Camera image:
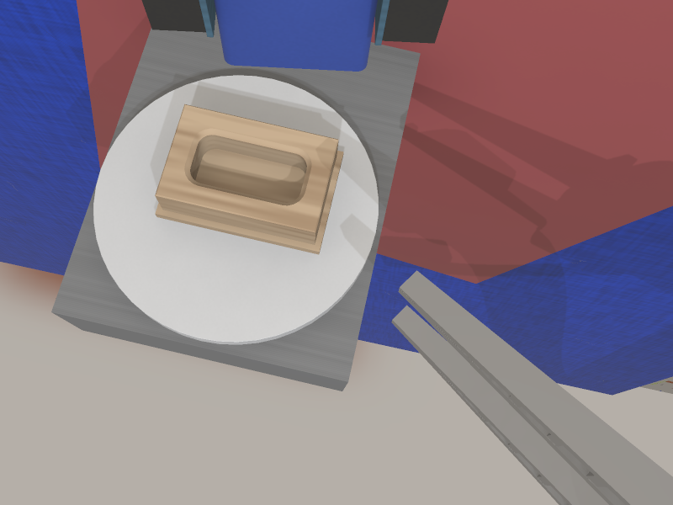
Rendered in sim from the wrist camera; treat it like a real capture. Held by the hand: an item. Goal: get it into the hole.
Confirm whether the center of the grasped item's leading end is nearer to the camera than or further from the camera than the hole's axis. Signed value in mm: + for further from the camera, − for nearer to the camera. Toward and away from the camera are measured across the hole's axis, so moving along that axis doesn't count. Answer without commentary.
-4
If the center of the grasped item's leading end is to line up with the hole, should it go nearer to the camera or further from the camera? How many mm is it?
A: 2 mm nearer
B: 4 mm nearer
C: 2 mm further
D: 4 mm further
D
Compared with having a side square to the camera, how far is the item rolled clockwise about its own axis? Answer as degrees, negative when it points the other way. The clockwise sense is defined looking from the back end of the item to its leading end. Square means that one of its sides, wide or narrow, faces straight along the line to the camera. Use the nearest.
3
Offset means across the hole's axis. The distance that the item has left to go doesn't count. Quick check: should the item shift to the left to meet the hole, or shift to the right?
It should shift to the left.
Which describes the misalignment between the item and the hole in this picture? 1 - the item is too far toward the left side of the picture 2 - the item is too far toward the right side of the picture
2
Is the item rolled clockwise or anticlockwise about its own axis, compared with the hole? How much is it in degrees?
11° anticlockwise
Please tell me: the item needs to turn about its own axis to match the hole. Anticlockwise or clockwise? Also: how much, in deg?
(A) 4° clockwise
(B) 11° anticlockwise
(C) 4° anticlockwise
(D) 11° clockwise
D
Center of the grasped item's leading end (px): (296, 44)
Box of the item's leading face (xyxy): [223, 17, 367, 72]
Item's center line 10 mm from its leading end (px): (296, 16)
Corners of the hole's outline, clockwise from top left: (200, 129), (309, 154), (297, 203), (185, 178)
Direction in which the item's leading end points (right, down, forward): [-0.05, 0.31, 0.95]
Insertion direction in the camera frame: [-0.05, 0.28, 0.96]
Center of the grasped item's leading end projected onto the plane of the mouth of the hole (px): (298, 173)
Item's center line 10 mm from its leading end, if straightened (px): (296, 17)
